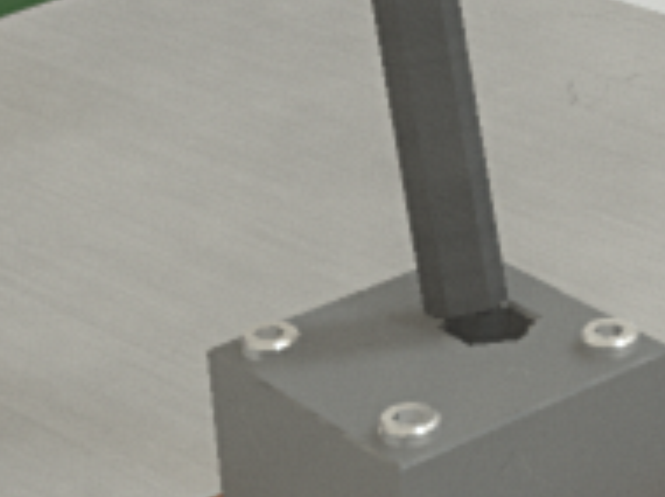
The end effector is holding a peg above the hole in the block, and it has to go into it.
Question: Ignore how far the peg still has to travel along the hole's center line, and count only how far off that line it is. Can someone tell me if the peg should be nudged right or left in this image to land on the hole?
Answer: It should be nudged right.
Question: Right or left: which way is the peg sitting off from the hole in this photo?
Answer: left
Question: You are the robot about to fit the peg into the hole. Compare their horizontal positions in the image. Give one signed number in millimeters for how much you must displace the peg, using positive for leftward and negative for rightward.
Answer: -2.6 mm
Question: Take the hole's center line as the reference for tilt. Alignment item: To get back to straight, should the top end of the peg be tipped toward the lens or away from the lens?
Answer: The top end should be tipped 13° toward the lens.
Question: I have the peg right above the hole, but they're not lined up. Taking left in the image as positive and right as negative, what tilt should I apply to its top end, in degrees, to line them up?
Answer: -6°
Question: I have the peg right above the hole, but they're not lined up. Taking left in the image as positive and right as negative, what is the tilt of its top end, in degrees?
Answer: 6°
